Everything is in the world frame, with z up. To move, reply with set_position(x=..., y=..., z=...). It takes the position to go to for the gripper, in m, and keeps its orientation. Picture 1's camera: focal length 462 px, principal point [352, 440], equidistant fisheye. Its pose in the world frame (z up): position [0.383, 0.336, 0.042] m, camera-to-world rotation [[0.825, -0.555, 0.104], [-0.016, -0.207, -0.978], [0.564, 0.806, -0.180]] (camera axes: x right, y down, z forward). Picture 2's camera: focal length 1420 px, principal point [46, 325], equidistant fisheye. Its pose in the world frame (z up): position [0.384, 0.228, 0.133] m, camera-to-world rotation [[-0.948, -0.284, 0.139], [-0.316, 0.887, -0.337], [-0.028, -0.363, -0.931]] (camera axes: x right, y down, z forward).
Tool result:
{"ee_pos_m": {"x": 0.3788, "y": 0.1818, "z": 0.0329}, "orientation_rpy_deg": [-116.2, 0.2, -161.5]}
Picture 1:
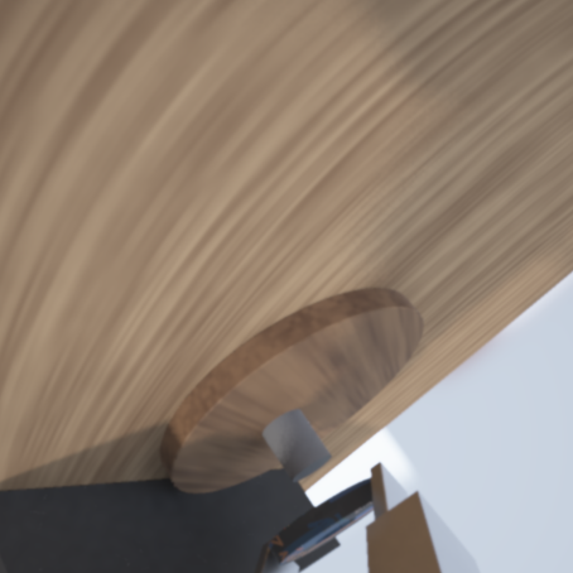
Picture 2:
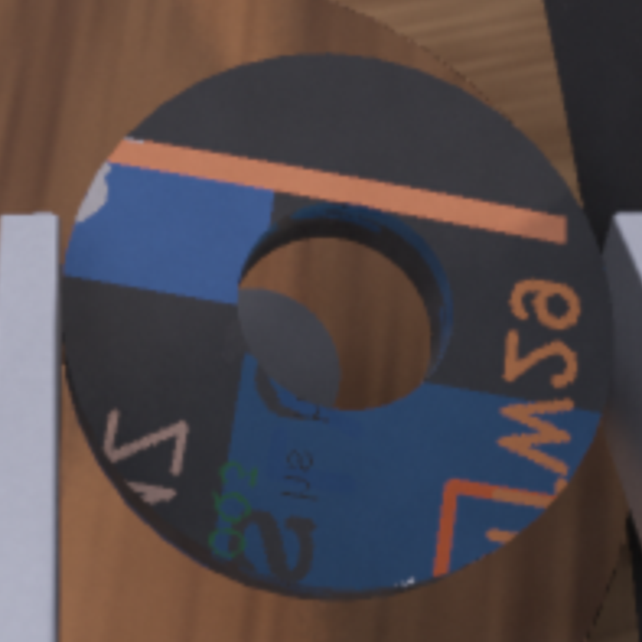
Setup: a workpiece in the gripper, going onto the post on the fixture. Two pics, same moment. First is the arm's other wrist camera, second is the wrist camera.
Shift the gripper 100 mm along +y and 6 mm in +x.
set_position(x=0.3848, y=0.2818, z=0.0329)
